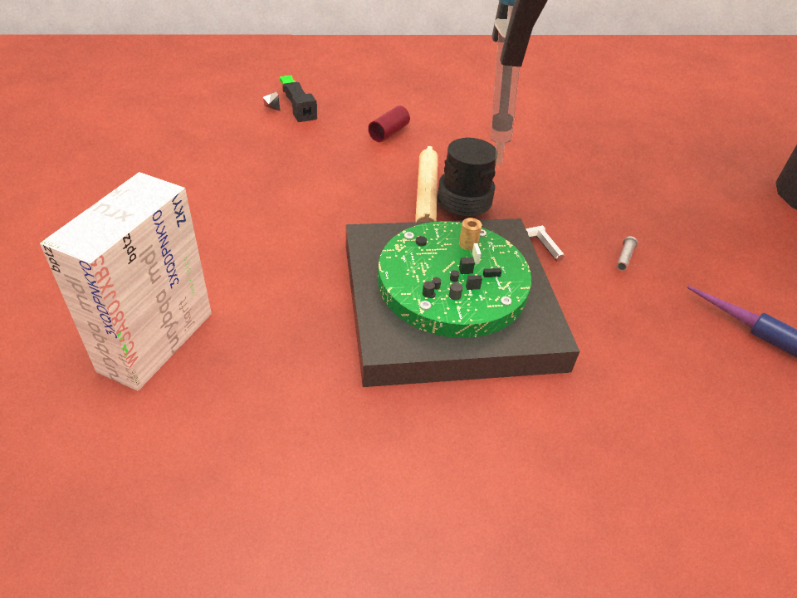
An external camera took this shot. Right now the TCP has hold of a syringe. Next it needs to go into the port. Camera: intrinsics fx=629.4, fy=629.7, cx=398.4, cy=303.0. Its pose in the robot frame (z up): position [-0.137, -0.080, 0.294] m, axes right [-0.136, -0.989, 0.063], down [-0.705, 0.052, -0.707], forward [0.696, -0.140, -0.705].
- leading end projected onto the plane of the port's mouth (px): (490, 202)
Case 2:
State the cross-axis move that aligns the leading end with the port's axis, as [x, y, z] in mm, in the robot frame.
[-22.6, 18.0, 0.0]
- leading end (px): (498, 164)
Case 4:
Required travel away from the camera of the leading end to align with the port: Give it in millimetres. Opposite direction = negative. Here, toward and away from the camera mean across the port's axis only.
-27.4
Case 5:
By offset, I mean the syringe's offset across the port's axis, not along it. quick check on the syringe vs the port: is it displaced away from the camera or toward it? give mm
away from the camera, 27.4 mm
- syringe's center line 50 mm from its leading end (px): (505, 89)
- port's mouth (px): (472, 223)
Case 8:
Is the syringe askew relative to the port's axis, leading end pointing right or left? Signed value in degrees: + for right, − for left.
5
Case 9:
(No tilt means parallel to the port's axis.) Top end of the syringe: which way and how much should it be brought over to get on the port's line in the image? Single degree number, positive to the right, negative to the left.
5°
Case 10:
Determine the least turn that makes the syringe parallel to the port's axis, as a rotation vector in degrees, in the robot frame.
[5, -1, 0]
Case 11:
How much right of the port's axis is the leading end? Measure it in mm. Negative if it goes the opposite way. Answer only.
9.4
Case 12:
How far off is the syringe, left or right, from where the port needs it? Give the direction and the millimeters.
9.4 mm right
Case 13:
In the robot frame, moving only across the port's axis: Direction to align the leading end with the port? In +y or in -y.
+y
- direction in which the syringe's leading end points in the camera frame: [0.03, 0.71, 0.71]
